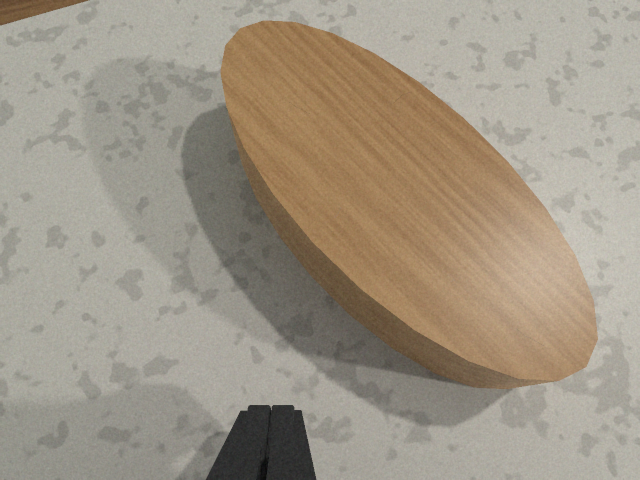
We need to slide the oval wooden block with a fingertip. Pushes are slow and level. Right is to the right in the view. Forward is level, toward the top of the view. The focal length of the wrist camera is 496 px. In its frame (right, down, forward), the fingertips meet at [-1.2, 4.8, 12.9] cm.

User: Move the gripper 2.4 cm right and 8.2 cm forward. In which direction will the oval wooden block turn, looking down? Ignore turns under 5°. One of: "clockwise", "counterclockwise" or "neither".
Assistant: clockwise
